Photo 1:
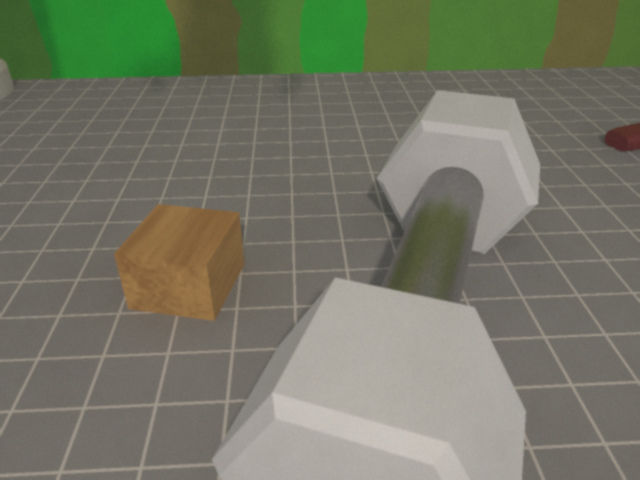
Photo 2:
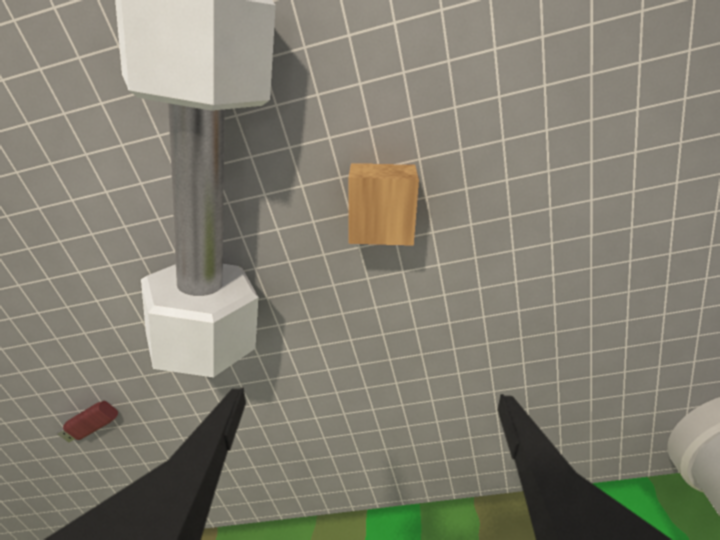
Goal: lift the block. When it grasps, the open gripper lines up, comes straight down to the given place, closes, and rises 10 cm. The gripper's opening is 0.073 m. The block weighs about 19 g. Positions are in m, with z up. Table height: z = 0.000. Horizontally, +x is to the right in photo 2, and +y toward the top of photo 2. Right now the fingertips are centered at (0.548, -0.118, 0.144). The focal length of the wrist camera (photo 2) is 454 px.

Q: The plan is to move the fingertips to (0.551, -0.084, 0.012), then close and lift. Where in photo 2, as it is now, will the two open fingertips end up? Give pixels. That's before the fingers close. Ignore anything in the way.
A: (309, 155) and (454, 156)

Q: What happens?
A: The fingers miss it, and close on air.
